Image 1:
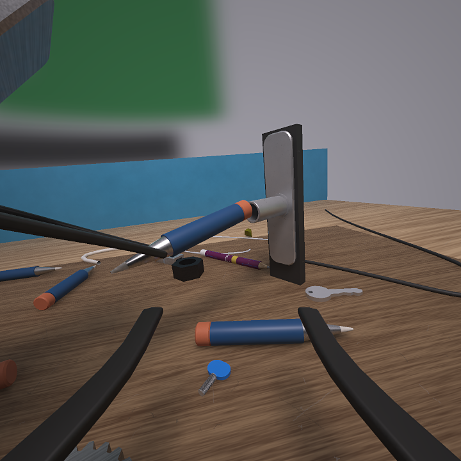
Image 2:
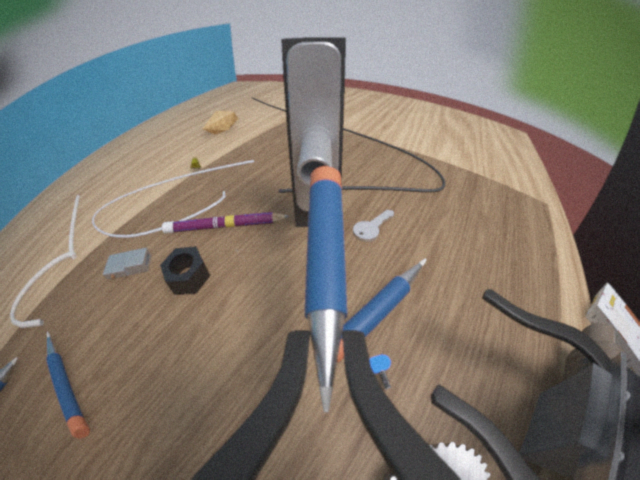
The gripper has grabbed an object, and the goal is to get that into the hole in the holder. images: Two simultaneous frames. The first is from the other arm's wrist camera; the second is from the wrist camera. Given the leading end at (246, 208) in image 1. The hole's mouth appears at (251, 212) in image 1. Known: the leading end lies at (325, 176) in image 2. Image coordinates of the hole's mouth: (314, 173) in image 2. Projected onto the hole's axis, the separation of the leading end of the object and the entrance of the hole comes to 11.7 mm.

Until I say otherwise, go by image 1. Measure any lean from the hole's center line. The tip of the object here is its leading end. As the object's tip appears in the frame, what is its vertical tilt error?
Tip tilted up

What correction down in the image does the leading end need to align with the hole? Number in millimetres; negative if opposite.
4

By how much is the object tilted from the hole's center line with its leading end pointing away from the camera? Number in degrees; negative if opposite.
-2

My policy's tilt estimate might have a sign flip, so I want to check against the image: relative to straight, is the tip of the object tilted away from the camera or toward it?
The tip is tilted toward the camera.

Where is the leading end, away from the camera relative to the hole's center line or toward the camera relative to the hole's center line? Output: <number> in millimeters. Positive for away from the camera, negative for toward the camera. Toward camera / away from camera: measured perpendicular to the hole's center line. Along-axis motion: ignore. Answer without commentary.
-7

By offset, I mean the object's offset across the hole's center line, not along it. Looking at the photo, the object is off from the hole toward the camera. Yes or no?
Yes
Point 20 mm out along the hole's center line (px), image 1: (233, 216)
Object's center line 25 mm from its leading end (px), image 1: (222, 220)
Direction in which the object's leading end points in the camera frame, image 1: [0.71, -0.38, 0.59]
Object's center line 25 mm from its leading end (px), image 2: (325, 216)
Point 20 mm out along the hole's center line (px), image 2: (313, 195)
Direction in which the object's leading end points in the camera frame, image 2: [0.00, -0.82, 0.58]
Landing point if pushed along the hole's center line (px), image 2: (325, 164)
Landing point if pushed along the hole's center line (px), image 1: (256, 206)
